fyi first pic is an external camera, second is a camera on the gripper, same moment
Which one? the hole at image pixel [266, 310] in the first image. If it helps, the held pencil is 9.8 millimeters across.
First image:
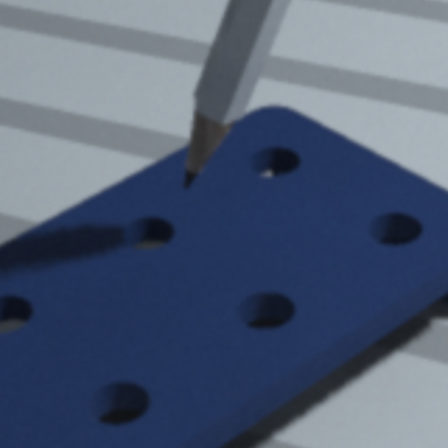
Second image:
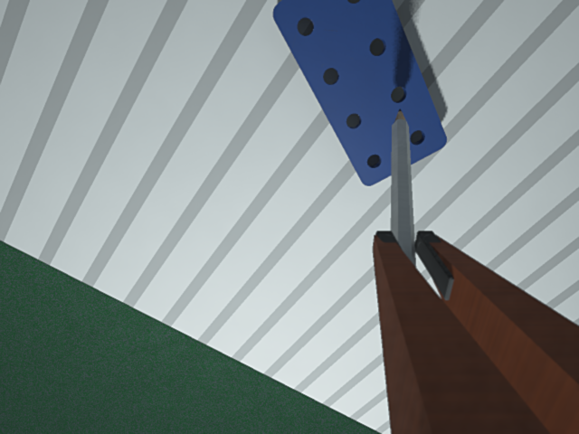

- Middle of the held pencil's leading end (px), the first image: (185, 187)
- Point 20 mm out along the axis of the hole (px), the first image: (260, 218)
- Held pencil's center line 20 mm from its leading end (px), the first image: (216, 109)
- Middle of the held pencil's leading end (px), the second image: (399, 109)
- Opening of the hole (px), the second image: (353, 121)
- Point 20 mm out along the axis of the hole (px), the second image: (359, 127)
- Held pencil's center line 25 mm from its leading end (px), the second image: (400, 129)
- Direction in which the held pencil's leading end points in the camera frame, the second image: [0.21, -0.69, 0.70]
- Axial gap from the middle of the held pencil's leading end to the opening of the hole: 10 mm
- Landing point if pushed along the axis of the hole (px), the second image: (395, 107)
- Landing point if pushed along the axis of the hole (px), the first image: (189, 229)
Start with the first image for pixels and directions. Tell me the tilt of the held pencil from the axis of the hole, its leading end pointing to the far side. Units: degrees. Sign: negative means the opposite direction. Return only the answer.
10
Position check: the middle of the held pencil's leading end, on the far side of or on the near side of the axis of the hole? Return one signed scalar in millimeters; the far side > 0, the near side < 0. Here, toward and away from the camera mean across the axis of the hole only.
26
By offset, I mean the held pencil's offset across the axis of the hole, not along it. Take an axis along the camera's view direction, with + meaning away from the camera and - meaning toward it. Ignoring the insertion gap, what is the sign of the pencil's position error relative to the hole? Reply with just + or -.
+
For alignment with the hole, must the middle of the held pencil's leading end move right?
Yes
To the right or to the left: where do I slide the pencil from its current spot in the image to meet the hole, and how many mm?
To the right, 13 mm
